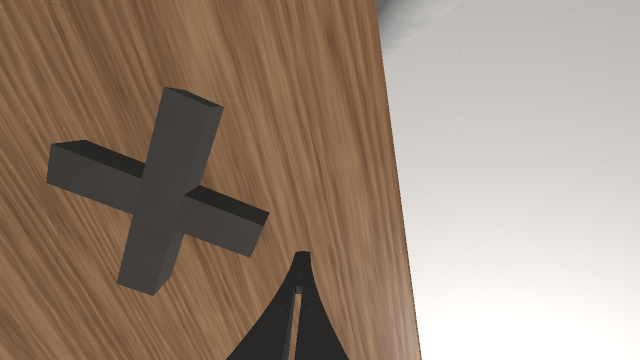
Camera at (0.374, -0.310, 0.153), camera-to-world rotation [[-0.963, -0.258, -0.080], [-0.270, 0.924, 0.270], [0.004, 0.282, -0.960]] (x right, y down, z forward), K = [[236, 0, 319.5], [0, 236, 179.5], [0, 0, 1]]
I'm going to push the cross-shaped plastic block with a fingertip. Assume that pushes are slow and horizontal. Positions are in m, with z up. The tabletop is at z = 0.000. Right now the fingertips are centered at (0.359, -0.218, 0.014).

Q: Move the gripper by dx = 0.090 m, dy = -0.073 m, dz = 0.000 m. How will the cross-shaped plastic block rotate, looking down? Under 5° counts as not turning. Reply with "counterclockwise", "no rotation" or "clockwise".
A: counterclockwise
